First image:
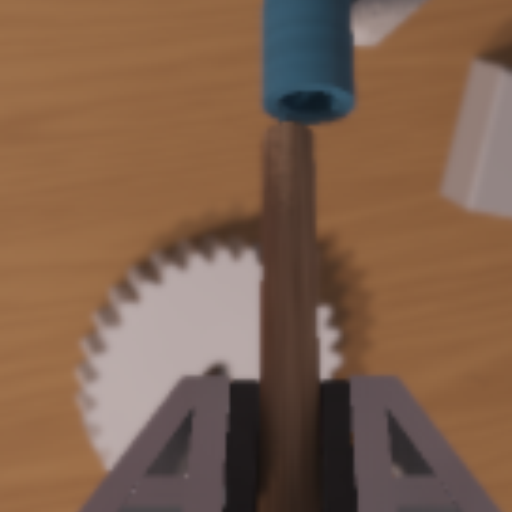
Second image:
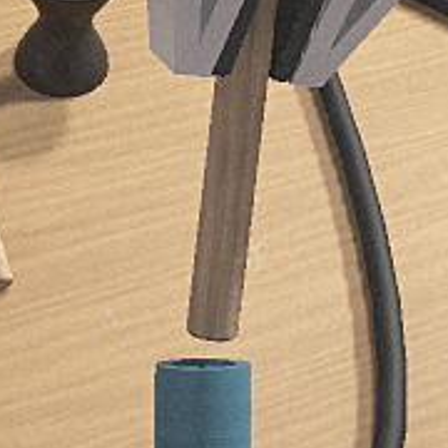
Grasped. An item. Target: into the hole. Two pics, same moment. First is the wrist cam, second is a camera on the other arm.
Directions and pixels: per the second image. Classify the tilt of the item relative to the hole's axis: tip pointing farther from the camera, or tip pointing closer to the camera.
Farther
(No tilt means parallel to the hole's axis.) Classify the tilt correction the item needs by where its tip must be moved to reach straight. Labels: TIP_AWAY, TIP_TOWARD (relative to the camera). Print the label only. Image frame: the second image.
TIP_TOWARD
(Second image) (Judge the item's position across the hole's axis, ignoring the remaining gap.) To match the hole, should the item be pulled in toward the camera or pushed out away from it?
Pulled in
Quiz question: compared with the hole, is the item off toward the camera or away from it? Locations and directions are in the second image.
Away from it
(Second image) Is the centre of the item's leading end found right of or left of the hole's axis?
Right
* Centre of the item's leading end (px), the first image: [288, 133]
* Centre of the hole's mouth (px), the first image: [308, 104]
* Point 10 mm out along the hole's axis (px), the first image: [310, 220]
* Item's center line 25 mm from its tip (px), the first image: [289, 431]
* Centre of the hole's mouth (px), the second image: [203, 363]
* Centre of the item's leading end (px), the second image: [211, 335]
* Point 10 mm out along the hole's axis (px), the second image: [203, 240]
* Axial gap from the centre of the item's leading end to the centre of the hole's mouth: 2 mm
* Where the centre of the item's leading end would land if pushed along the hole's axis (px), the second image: [211, 360]
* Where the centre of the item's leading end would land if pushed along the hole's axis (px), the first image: [288, 111]
